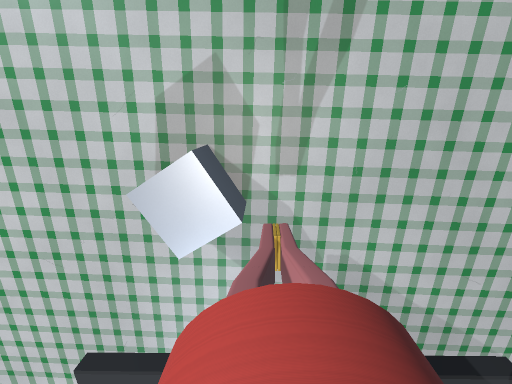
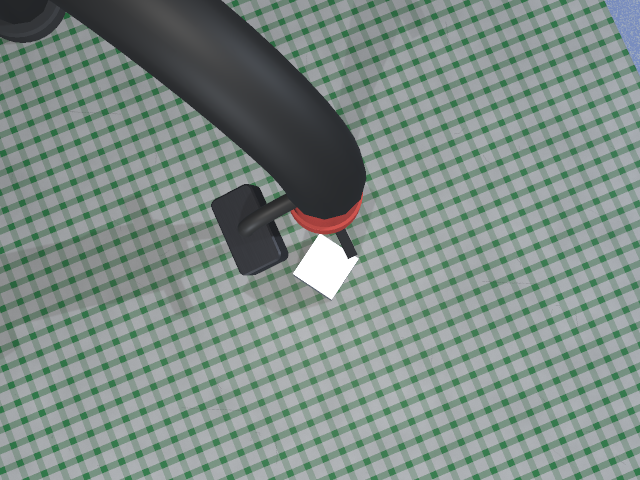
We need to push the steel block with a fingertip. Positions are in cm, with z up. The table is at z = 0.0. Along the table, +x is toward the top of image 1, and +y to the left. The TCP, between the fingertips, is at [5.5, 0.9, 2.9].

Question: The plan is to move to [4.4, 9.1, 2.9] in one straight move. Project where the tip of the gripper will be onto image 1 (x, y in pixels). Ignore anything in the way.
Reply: [141, 253]

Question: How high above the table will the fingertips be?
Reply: 2.9 cm

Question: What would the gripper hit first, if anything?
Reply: The steel block

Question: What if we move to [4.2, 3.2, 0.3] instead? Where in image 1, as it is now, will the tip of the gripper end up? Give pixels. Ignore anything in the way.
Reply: [241, 237]

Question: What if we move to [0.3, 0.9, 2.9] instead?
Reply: [273, 309]

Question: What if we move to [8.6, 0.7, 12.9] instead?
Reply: [328, 379]

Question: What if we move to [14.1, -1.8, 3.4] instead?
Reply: [339, 77]

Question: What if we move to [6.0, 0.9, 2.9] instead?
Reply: [275, 230]
